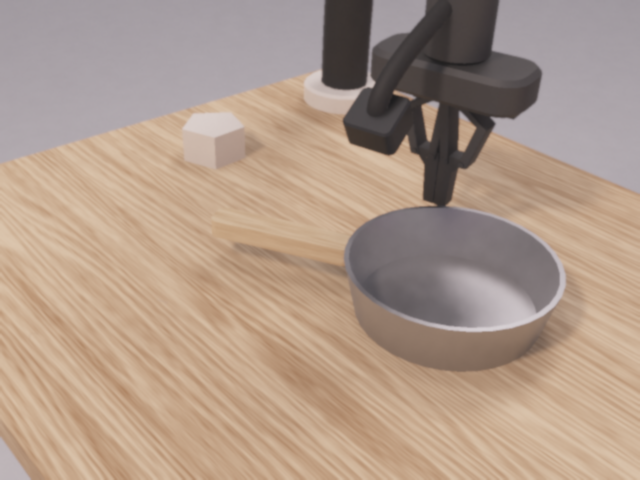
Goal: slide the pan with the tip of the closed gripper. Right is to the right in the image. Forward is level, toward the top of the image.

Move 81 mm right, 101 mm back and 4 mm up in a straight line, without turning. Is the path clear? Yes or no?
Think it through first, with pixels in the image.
Path of the gripper's tip: (436, 200) to (571, 271)
Height above the table: 35 mm to 39 mm
After 12 mm, a finger hits the pan at (456, 206).
Answer: No
